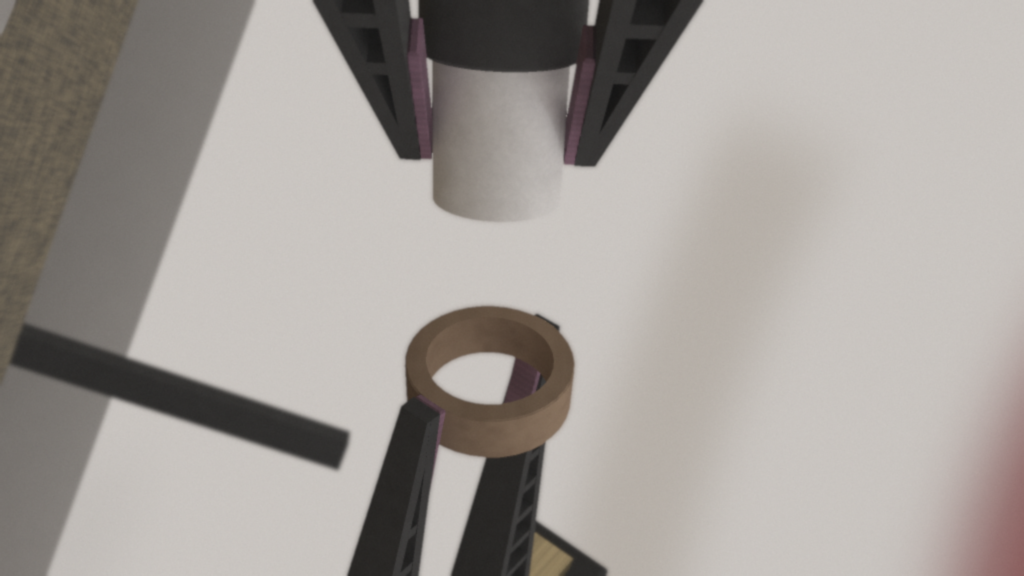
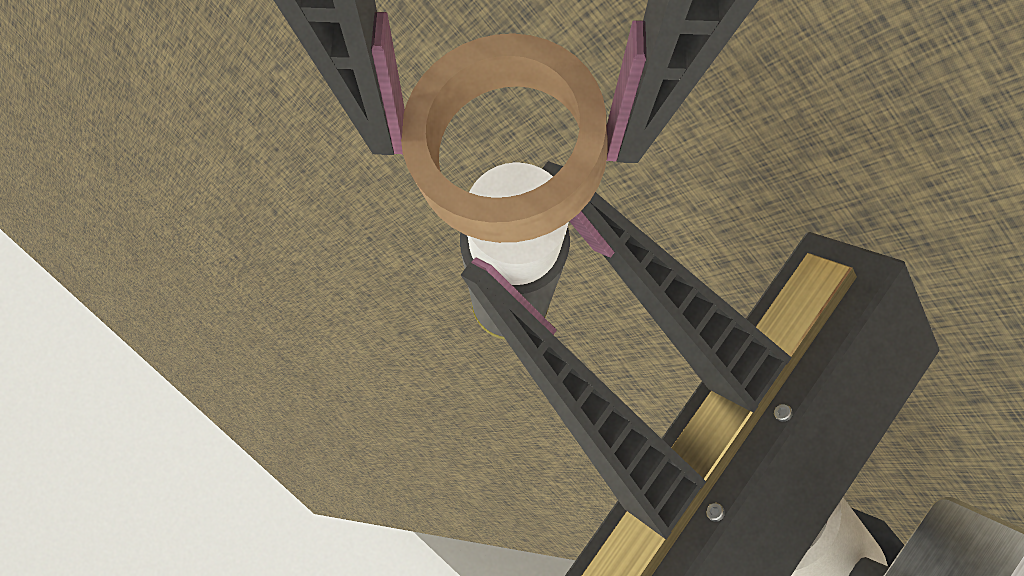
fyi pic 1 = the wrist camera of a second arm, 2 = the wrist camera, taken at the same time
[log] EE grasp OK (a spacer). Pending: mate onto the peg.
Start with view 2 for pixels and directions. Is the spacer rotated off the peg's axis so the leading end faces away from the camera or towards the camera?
towards
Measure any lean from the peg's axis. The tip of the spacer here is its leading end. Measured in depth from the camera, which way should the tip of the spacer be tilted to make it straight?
Away from the camera
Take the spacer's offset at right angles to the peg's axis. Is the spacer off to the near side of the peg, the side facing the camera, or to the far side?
far
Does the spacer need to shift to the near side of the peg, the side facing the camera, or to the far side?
near
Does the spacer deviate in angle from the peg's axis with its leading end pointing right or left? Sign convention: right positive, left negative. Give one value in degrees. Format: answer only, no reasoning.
+9
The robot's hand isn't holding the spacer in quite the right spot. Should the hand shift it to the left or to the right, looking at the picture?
It should shift it to the right.
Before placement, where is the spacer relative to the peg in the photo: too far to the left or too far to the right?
It's too far to the left.
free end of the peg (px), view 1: [496, 197]
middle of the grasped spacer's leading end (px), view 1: [490, 358]
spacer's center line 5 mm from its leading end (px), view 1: [489, 378]
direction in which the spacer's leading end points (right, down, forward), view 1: [0.03, -0.79, -0.62]
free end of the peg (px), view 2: [516, 212]
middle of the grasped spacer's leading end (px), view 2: [510, 151]
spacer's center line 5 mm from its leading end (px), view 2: [505, 137]
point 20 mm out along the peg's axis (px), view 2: [519, 181]
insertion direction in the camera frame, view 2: [0.00, 0.17, 0.99]
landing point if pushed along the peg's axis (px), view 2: [508, 206]
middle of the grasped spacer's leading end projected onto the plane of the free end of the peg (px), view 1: [496, 192]
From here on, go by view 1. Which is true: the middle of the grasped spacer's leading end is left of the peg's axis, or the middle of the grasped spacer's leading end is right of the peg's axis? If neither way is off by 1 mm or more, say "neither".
neither
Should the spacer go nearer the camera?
Yes
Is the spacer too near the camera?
No
